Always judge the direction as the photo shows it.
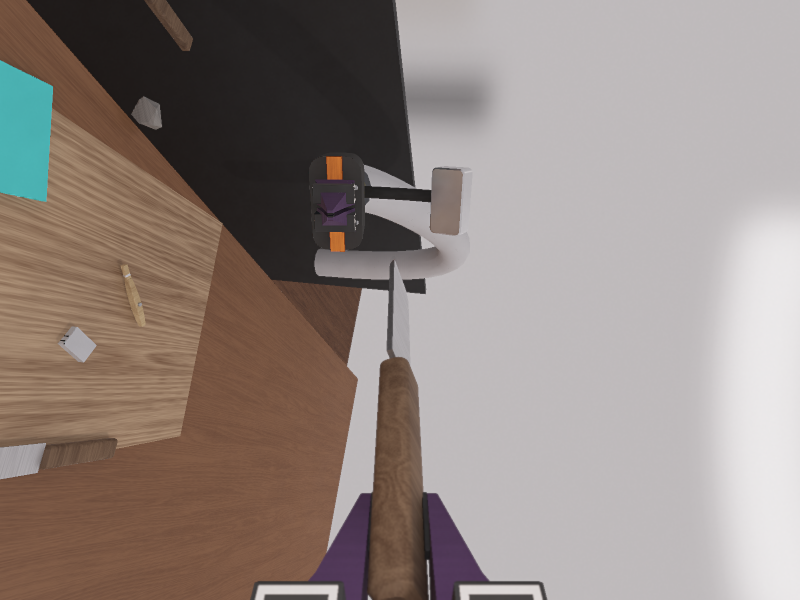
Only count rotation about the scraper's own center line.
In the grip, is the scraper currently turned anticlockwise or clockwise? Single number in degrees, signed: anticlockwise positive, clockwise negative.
18
